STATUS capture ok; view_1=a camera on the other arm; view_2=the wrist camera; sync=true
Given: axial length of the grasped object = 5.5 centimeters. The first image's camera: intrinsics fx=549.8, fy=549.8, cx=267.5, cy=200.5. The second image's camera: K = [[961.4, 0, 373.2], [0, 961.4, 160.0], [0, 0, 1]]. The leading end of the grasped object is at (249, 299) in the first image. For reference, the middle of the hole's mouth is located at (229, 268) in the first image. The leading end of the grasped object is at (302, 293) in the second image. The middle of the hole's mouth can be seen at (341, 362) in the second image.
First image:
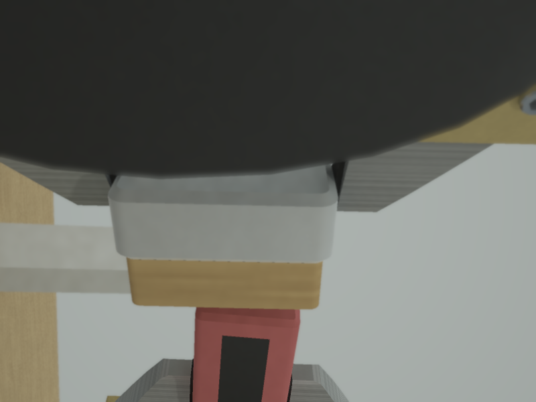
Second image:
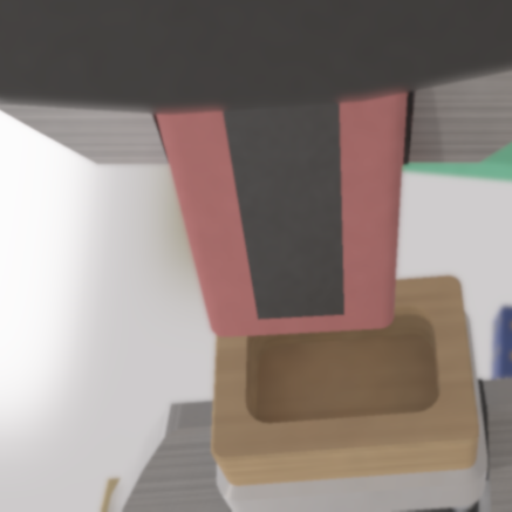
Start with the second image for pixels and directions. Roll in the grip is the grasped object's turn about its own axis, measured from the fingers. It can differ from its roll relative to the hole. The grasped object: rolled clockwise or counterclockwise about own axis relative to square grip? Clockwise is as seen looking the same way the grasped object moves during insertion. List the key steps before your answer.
Across its tip, its midline runs from (222, 298) to (381, 289)
Square in the fingers, that would run from (222, 294) to (381, 293)
So it's rolled about 3° counterclockwise
Answer: Counterclockwise

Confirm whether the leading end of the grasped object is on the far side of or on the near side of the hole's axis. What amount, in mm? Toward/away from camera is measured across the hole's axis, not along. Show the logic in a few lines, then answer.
The second image: tip at (302, 293), hole at (341, 362)
The first image: tip at (249, 299), hole at (229, 268)
Let g be the gap along the axis, d the offset away from the second image's camera, and s the offset to the right in the second image
s ≈ -2.9 mm
In the second image it looks 9.1 mm out along the axis: 0.4 g + 0.91 d + 0.03 s = 9.1
In the first image it looks 6.7 mm out along the axis: 0.8 g - 0.58 d - 0.15 s = 6.7
Solving: g = 11.5 mm, d = 5.0 mm
Answer: 5.0 mm to the far side

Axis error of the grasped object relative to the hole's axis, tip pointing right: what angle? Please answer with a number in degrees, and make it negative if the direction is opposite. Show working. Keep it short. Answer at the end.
Tip at (302, 293)
30 mm back along its center line: (288, 139)
If it were straight, that would be at (266, 152)
The difference has a component of 23.6 px right
At about 10.17 px/mm, that's 23.6 / 10.17 = 2.3 mm
Its back end leans asin(2.3 / 30) = 4° that way, so its tip points left
Answer: -4

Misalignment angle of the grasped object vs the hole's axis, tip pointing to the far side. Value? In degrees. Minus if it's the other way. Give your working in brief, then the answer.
Tip at (302, 293)
30 mm back along its center line: (288, 139)
If it were straight, that would be at (266, 152)
The difference has a component of 8.6 px to the far side
At about 8.08 px/mm, that's 8.6 / 8.08 = 1.1 mm
Its back end leans asin(1.1 / 30) = 2° that way, so its tip points to the near side
Answer: -2

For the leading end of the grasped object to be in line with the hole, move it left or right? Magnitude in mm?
2.9 mm right

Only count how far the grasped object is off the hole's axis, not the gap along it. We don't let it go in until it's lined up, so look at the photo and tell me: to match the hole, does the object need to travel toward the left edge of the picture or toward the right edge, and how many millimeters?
Toward the right edge, 2.9 mm

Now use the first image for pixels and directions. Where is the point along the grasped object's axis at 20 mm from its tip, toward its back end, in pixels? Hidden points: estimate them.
(243, 363)

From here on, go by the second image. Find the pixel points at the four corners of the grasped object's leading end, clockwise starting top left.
(223, 264), (378, 256), (384, 324), (221, 333)

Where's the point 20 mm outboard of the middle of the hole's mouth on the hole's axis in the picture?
(327, 291)

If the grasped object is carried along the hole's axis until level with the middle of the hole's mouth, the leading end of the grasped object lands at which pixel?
(312, 333)

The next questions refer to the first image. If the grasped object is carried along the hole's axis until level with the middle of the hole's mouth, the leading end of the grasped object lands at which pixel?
(249, 256)
